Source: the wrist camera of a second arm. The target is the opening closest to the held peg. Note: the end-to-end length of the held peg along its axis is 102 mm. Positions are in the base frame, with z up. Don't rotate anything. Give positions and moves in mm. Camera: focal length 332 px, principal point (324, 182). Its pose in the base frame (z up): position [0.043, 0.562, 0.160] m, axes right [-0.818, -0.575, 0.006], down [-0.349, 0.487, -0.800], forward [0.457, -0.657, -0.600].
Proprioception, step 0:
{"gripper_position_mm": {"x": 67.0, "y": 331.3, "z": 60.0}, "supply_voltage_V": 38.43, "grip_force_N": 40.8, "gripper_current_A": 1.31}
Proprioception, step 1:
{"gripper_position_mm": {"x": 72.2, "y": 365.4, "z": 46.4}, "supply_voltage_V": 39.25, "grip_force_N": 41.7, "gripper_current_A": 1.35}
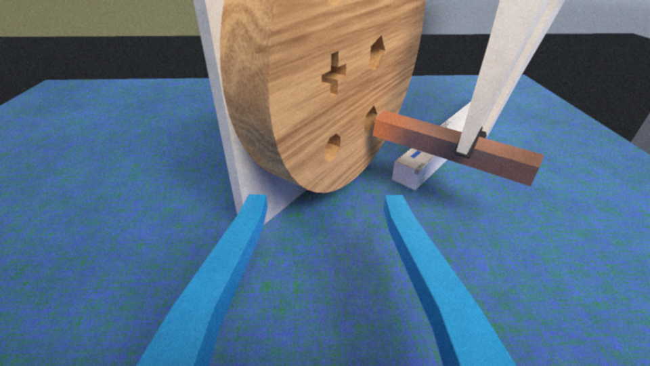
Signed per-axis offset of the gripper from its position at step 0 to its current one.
{"x": 5.2, "y": 34.1, "z": -13.6}
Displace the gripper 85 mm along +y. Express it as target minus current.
{"x": 0.0, "y": 85.0, "z": 0.0}
